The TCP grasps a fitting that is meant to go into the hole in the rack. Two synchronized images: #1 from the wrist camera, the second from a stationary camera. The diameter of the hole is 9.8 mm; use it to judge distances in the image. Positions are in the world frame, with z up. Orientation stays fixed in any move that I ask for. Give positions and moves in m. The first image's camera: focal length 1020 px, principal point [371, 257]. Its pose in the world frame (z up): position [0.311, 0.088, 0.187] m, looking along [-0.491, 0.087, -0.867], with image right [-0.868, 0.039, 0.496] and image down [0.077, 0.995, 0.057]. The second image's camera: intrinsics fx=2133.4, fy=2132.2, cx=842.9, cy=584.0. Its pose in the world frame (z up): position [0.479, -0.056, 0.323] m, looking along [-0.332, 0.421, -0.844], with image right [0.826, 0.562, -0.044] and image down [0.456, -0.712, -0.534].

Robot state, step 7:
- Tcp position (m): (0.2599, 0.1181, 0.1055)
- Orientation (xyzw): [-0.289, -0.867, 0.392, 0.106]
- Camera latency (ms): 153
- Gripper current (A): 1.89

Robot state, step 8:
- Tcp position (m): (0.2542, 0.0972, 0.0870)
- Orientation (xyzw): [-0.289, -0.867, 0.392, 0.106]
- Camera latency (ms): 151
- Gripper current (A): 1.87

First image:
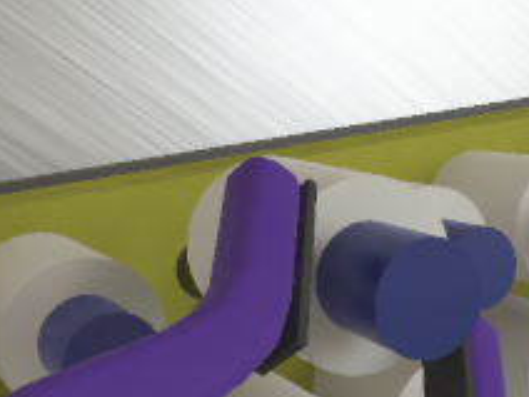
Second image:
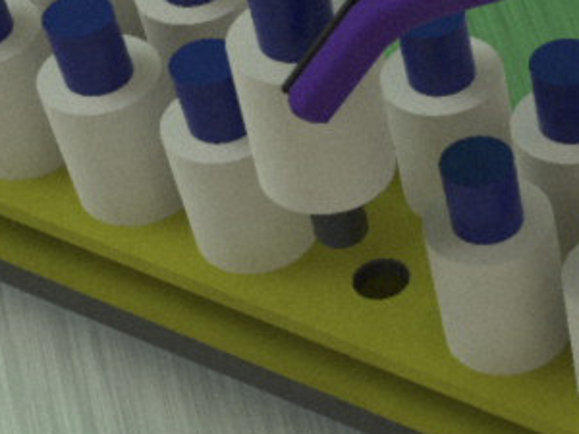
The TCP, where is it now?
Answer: (0.2542, 0.0972, 0.0870)
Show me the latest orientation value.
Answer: [-0.289, -0.867, 0.392, 0.106]
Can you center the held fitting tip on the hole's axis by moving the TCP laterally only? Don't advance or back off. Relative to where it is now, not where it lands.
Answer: (-0.0053, 0.0098, -0.0008)
